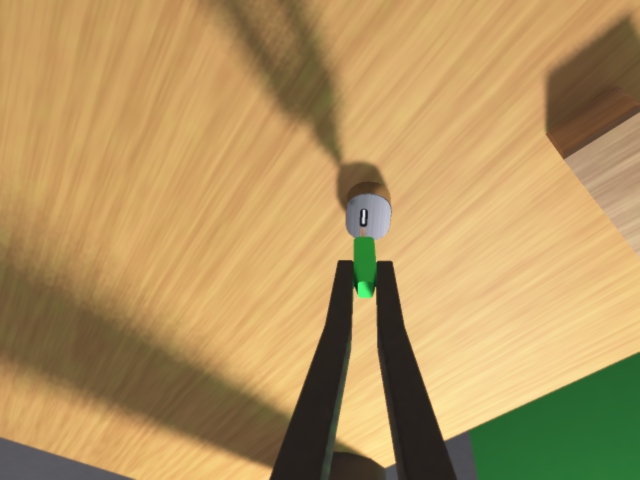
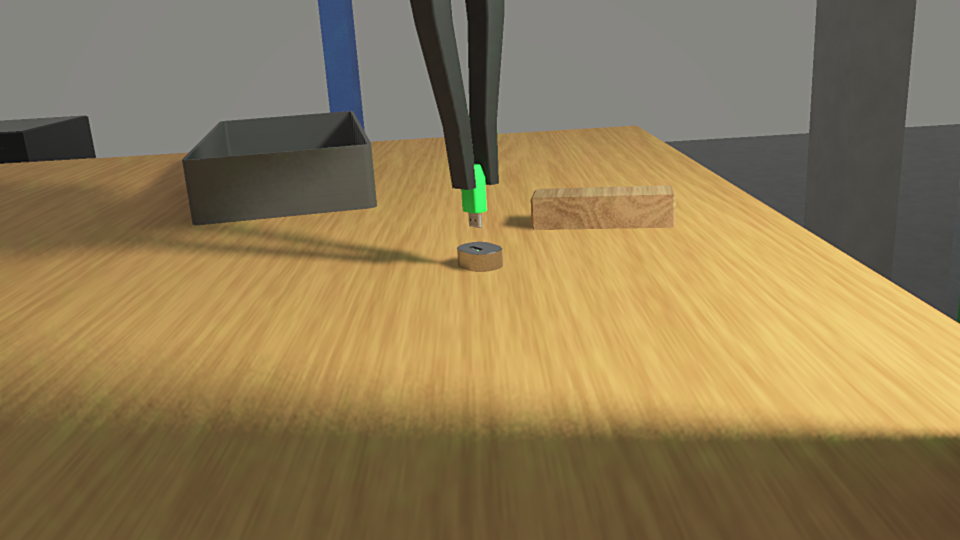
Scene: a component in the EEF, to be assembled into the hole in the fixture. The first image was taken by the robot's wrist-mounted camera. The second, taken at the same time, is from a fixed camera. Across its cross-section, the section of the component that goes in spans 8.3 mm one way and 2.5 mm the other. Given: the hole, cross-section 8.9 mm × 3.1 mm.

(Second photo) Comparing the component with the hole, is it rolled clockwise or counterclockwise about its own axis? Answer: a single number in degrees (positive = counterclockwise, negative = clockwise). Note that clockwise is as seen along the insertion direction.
+2
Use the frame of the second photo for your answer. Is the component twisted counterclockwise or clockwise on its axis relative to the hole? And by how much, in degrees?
2 deg counterclockwise
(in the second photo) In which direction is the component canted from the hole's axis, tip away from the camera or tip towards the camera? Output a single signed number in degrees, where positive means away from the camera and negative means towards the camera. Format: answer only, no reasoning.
-3
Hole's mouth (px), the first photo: [363, 218]
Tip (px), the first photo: [363, 236]
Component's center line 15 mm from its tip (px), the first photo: [364, 263]
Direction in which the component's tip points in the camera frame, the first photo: [0.06, -0.60, 0.79]
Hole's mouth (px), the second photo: [476, 248]
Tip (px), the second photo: [475, 226]
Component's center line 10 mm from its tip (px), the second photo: [474, 205]
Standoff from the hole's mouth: 10.1 mm
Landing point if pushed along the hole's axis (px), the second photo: [476, 248]
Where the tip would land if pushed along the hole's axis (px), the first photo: [363, 219]
